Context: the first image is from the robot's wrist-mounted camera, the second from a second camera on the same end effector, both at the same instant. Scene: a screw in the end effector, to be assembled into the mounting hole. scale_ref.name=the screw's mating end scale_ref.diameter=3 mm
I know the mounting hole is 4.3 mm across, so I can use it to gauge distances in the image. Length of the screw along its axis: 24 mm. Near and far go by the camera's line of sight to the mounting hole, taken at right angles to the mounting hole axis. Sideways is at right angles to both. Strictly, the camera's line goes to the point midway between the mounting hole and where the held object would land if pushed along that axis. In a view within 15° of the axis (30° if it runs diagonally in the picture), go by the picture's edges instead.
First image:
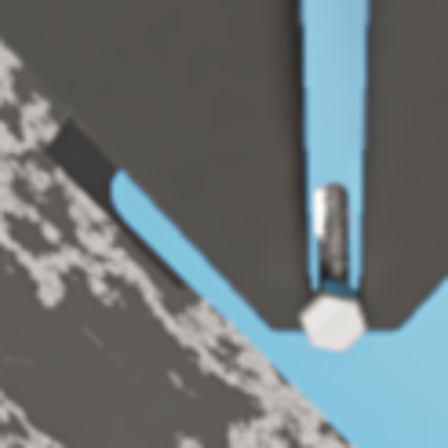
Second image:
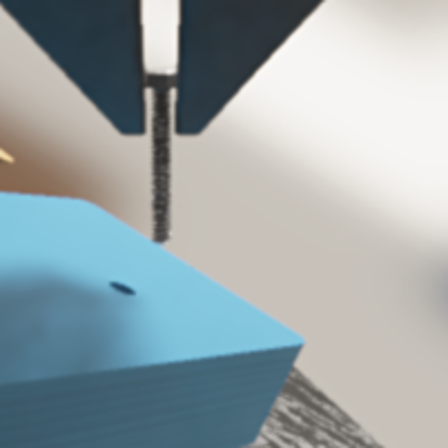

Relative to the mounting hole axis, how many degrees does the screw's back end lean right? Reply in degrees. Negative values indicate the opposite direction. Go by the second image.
-21

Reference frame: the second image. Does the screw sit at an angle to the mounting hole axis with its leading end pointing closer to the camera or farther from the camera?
Farther

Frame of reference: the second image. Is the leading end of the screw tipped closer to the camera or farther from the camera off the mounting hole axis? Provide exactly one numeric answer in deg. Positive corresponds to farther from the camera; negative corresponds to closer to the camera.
3

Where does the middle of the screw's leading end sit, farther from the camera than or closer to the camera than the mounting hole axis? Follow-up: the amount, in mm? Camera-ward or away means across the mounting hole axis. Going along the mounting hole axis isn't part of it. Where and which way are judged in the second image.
Closer, 0.4 mm

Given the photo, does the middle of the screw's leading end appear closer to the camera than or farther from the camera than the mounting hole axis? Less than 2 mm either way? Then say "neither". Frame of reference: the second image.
neither

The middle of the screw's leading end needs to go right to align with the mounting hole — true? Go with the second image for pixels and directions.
No

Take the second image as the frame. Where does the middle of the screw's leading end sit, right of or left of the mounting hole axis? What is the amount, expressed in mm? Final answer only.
Right, 2.6 mm

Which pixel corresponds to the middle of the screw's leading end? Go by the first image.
(334, 196)

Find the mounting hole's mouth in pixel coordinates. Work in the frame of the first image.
(393, 169)

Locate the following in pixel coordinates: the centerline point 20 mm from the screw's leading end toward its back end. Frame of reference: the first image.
(333, 303)

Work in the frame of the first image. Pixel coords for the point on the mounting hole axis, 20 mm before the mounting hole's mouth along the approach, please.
(313, 263)

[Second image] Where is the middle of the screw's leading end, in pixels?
(161, 242)

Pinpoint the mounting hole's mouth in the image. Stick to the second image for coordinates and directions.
(122, 288)

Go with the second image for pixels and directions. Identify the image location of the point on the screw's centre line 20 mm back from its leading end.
(161, 96)

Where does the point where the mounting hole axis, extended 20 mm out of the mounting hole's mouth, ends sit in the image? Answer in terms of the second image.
(174, 159)

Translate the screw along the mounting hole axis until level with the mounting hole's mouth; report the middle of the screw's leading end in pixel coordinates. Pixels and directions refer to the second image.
(139, 295)

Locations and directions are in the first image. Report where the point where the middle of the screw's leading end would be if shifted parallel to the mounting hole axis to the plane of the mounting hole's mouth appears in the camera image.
(367, 158)
